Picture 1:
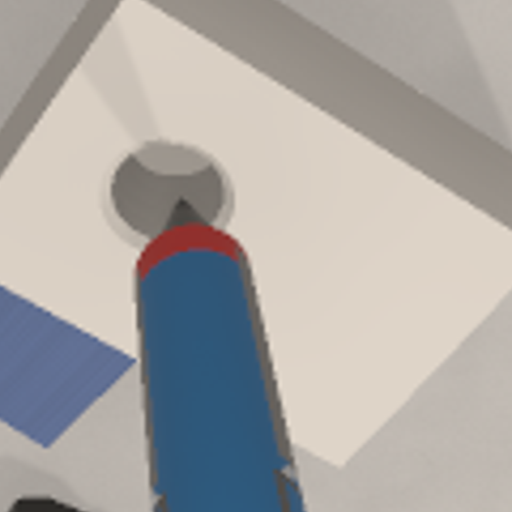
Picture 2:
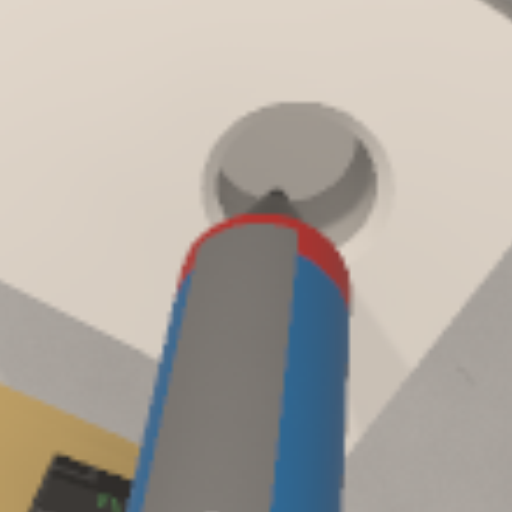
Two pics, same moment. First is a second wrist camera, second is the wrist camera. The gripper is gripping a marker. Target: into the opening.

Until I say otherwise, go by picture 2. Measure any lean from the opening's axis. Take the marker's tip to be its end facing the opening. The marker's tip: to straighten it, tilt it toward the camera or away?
Away, by 4°.
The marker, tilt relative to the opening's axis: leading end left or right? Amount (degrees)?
8° right
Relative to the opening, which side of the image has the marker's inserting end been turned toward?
Right
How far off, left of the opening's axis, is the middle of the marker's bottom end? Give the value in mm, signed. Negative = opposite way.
+2
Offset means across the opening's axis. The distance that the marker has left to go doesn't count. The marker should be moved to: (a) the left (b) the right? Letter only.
b
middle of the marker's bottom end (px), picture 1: [181, 203]
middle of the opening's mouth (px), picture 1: [166, 199]
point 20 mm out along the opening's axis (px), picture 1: [158, 268]
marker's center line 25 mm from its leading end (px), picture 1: [193, 279]
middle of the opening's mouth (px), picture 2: [298, 190]
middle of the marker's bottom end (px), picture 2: [277, 194]
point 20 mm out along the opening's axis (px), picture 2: [313, 249]
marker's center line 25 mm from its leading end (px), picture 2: [264, 291]
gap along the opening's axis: 1 mm
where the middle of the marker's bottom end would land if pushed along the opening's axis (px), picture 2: [276, 190]
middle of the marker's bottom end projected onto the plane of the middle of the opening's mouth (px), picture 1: [182, 199]
